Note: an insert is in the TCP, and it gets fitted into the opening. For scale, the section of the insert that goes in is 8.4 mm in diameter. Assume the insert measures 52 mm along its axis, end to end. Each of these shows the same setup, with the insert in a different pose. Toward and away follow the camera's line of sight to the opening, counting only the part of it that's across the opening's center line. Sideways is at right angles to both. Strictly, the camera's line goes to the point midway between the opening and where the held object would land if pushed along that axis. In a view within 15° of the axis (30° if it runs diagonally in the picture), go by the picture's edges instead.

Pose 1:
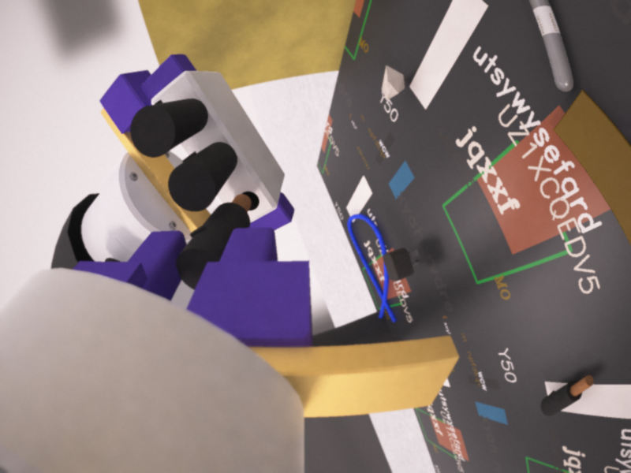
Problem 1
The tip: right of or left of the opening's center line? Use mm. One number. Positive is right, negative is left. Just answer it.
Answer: -2.4

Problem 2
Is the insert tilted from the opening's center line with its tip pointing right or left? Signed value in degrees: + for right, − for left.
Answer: 3

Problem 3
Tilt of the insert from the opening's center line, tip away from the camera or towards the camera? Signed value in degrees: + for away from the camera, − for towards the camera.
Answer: -2
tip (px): [242, 202]
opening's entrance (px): [248, 201]
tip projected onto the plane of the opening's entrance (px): [242, 201]

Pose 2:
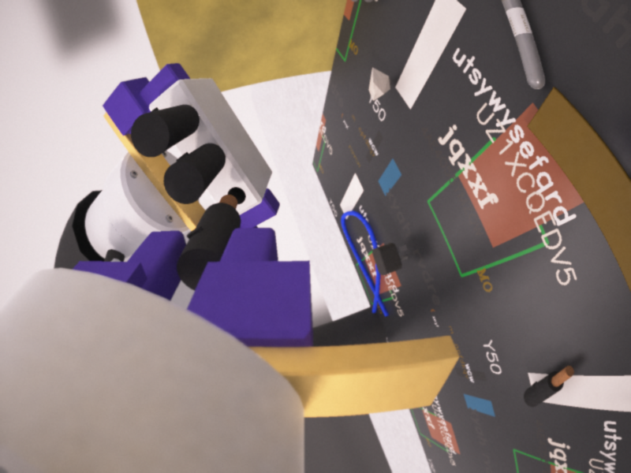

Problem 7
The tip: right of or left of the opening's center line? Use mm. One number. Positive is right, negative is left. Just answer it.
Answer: -1.6

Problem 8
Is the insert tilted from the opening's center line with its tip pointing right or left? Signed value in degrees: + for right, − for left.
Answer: -4

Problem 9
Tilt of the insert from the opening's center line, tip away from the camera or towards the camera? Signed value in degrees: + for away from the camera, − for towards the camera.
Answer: 3
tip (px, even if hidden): [228, 202]
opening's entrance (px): [236, 195]
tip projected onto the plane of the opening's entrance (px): [235, 191]

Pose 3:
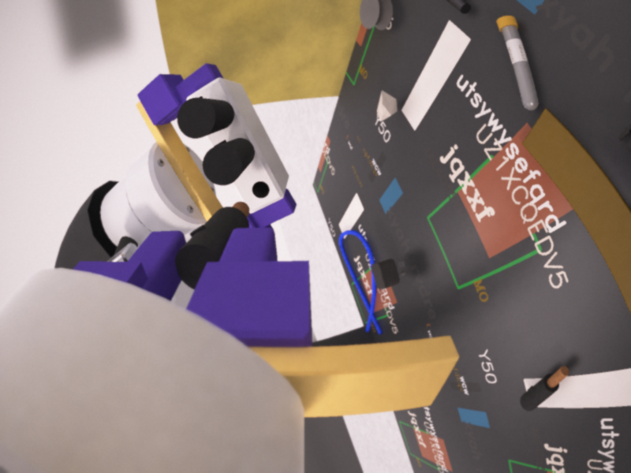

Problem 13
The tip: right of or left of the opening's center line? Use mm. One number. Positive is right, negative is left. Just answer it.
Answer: -3.4

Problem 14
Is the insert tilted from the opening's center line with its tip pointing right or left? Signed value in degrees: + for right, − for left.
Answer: 2
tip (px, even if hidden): [241, 209]
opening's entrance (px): [260, 189]
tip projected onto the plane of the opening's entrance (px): [251, 192]

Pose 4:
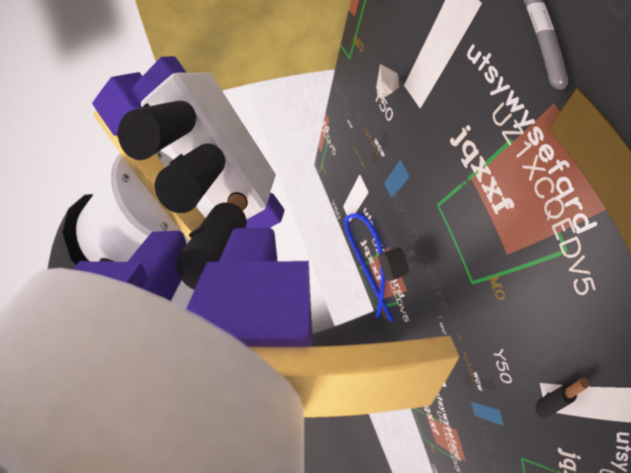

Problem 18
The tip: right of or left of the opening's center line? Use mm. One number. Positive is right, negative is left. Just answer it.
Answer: 0.0

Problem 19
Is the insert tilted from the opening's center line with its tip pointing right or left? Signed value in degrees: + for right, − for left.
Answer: 0

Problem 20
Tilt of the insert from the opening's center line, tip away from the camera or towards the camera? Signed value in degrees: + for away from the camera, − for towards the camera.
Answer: 0
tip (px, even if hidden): [237, 202]
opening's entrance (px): [237, 201]
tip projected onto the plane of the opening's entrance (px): [237, 201]

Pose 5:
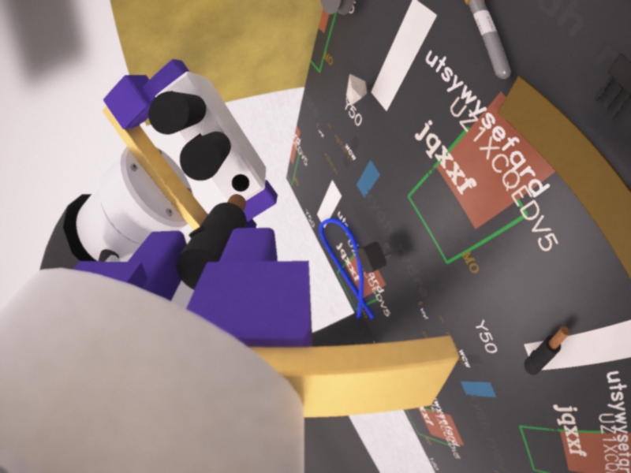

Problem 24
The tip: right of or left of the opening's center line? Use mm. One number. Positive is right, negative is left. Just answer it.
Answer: 1.6

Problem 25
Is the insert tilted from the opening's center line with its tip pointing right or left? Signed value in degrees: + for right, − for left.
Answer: 5

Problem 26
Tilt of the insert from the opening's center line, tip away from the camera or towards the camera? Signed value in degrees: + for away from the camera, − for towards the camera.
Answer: -7
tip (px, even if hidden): [237, 202]
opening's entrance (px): [240, 183]
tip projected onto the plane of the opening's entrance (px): [241, 188]
